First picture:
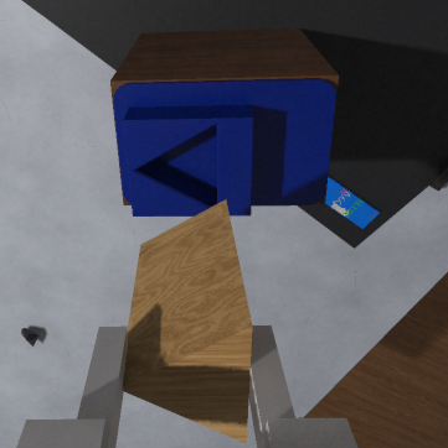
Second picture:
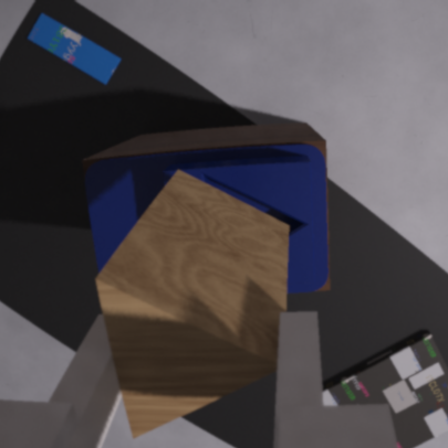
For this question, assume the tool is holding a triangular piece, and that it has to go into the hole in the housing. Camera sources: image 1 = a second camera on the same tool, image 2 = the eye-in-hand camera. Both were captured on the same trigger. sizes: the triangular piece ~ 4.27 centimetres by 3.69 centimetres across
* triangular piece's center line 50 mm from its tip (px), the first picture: [201, 314]
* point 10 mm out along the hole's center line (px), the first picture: [188, 179]
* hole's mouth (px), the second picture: [240, 228]
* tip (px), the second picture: [218, 227]
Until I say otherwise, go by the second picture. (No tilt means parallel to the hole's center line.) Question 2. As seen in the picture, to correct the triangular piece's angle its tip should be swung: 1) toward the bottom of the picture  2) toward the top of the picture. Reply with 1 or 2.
1
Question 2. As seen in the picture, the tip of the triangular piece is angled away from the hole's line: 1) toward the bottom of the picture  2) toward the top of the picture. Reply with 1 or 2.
2
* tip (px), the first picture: [196, 244]
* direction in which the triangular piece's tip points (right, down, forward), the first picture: [0.01, -0.36, 0.93]
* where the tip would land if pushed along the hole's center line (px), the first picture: [199, 192]
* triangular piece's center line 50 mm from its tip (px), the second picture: [193, 294]
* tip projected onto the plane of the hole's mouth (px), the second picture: [227, 199]
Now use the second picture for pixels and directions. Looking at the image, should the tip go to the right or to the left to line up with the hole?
right
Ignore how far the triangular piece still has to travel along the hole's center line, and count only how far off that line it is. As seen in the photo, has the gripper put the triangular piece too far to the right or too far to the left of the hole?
It has put it too far to the left.
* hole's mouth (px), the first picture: [189, 170]
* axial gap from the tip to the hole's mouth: 46.6 mm
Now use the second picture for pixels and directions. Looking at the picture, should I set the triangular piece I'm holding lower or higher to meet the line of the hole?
lower
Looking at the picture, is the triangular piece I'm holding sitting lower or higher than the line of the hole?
higher
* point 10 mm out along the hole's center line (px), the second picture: [239, 234]
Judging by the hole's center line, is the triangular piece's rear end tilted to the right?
no
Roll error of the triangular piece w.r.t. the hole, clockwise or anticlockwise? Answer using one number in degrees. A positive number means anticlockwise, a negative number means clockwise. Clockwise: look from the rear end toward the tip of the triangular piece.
-1
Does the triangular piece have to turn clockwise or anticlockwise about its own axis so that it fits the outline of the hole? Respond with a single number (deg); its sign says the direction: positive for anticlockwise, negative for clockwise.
+1
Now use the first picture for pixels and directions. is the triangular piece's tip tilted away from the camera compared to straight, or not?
yes
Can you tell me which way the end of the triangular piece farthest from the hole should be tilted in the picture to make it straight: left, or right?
Left
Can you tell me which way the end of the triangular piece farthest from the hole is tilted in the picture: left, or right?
Right
